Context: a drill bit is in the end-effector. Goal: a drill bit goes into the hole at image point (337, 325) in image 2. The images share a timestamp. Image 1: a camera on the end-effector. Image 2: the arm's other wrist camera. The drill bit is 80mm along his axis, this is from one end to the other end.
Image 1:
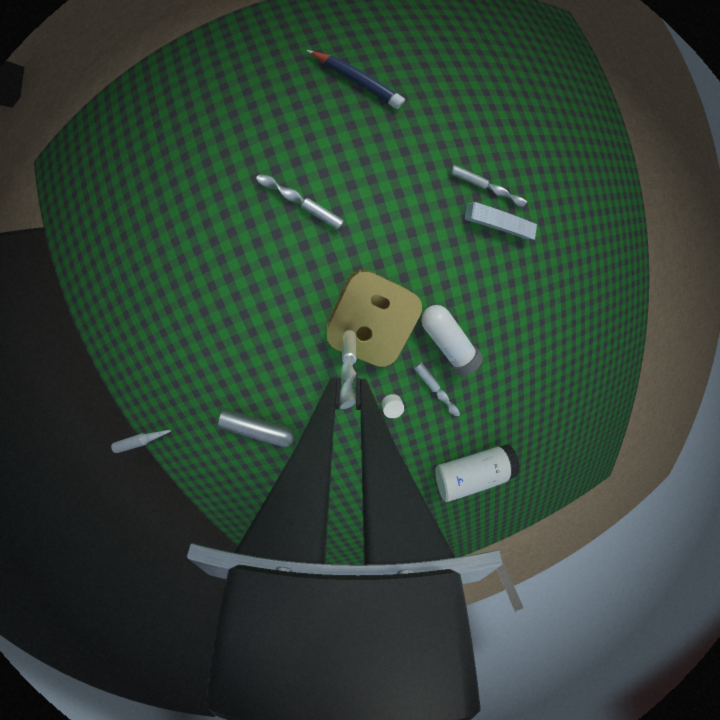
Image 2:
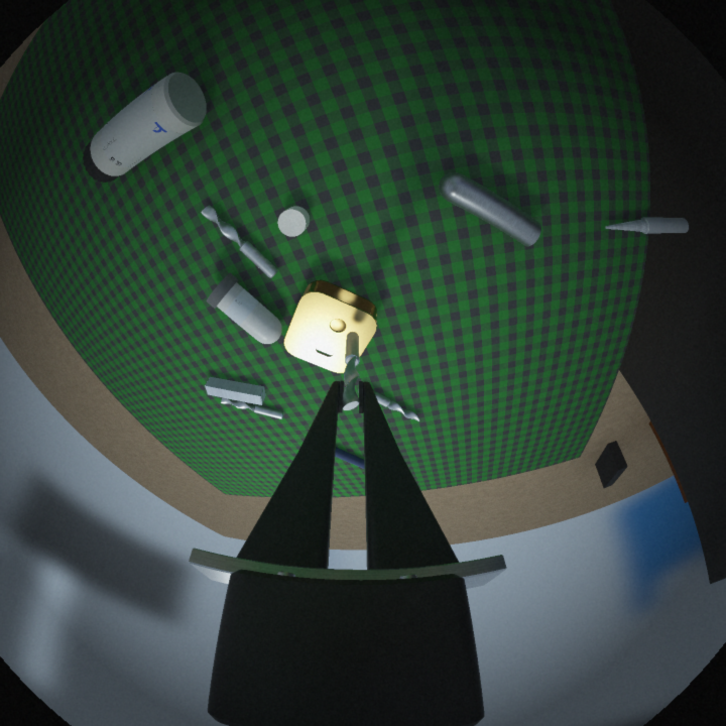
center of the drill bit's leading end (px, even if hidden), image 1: [349, 335]
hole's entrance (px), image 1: [364, 334]
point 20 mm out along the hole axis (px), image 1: [367, 342]
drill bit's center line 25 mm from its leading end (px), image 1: [349, 351]
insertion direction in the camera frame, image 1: [-0.08, -0.39, 0.92]
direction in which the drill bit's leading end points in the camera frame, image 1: [0.00, -0.53, 0.85]
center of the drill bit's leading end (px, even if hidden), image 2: [352, 336]
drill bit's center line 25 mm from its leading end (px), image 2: [352, 353]
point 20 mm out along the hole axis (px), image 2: [334, 341]
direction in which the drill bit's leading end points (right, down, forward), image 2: [0.00, -0.53, 0.85]
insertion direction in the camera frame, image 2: [0.08, -0.65, 0.75]
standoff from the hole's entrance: 0.98 cm
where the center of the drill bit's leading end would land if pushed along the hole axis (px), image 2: [353, 329]
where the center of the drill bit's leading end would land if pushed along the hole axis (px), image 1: [348, 331]
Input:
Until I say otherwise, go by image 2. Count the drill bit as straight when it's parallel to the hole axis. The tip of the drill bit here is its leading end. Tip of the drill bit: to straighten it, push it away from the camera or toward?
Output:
Toward
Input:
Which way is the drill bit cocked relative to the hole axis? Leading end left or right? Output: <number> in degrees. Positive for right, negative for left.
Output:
-3
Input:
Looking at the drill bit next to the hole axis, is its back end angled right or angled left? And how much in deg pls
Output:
3 degrees right
